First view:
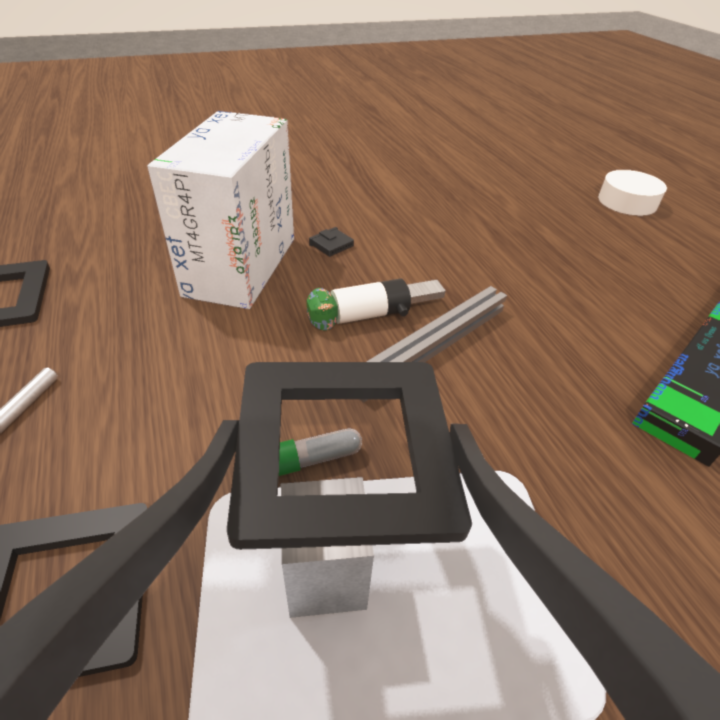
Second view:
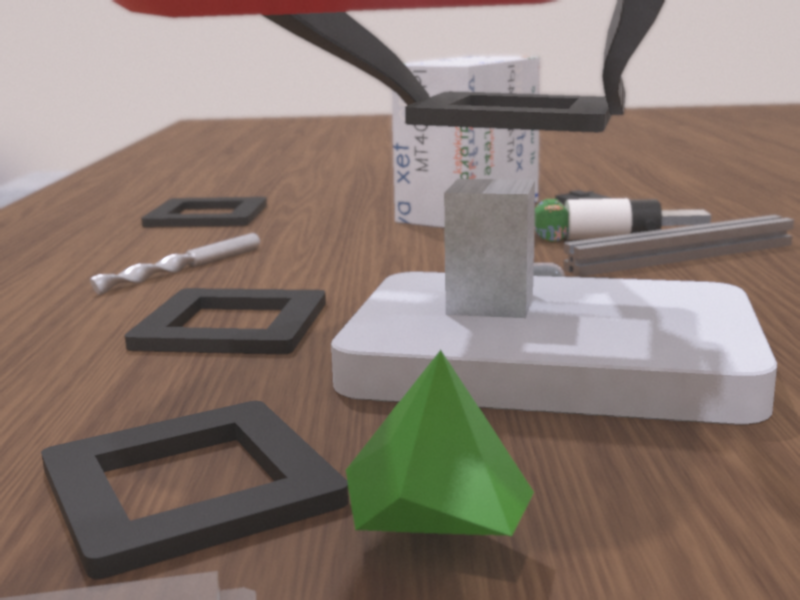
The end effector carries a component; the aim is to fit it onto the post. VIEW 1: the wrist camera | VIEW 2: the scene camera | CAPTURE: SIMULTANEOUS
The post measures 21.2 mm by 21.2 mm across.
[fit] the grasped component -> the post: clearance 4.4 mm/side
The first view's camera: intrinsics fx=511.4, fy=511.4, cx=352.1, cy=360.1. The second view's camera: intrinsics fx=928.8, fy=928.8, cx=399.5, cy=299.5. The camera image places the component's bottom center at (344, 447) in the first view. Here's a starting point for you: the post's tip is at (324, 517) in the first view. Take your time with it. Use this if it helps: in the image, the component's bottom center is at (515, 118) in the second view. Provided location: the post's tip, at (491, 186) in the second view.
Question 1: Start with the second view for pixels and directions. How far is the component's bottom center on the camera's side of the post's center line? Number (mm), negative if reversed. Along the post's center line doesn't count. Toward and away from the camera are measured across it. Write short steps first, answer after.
The second view: bottom at (515, 118), post at (491, 186)
The first view: bottom at (344, 447), post at (324, 517)
Let g be the gap along the axis, d the offset away from the second view's camera, and s the offset to the right in the second view
s ≈ 6.3 mm
In the second view it looks 17.8 mm out along the axis: 0.98 g + 0.18 d = 17.8
In the first view it looks 15.6 mm out along the axis: 0.49 g + 0.86 d + 0.15 s = 15.6
Solving: g = 16.8 mm, d = 7.5 mm
Answer: -7.5
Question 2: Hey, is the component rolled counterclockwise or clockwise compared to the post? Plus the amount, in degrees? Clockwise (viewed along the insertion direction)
Clockwise, 3 degrees
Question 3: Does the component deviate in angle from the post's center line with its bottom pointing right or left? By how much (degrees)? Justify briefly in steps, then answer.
Bottom at (515, 118)
10 mm back along its center line: (517, 79)
If it were straight, that would be at (515, 79)
The difference has a component of 1.3 px right
At about 3.86 px/mm, that's 1.3 / 3.86 = 0.3 mm
Its back end leans asin(0.3 / 10) = 2° that way, so its bottom points left
Answer: Left, 2 degrees
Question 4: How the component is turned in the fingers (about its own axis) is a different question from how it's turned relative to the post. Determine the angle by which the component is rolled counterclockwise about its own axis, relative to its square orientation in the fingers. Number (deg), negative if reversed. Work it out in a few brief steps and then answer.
Across its bottom, its midline runs from (425, 114) to (609, 121)
Square in the fingers, that would run from (427, 114) to (608, 122)
So it's rolled about 4° counterclockwise
Answer: 4
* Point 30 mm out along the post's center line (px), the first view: (323, 442)
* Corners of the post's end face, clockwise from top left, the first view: (280, 483), (362, 477), (374, 555), (281, 564)
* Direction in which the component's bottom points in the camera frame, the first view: [-0.06, 0.72, 0.69]
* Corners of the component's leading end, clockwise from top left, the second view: (402, 125), (445, 105), (614, 111), (603, 133)
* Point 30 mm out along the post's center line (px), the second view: (491, 68)
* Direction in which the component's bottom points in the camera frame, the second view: [-0.01, 0.95, 0.30]
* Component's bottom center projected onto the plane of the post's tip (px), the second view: (514, 180)
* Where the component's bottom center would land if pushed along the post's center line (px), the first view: (343, 486)
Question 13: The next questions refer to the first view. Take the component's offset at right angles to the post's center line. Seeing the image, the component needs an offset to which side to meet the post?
The left
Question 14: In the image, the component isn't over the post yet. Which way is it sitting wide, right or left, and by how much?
Right, 4.6 mm
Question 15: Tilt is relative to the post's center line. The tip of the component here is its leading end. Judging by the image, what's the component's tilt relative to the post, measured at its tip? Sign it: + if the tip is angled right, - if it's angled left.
-2°
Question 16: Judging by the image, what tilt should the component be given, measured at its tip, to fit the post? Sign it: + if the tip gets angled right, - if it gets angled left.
2°
